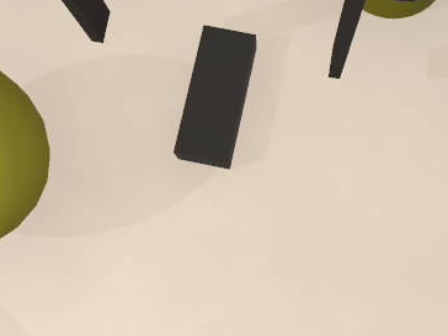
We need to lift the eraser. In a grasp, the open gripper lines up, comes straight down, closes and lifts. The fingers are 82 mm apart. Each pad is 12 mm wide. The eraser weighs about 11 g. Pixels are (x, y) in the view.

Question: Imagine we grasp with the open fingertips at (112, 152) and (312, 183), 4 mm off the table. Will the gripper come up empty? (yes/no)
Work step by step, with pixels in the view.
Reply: Way in: clear.
The fingers overlap it by 8 mm from their tips.
Width at the pads: 21 mm
Once gripped, the pads press on it head-on.
Weight: about 11 g
Center of mass: (216, 97), 26 mm horizontally from the middle of where it's gripped
The pads can hold that.
Answer: no
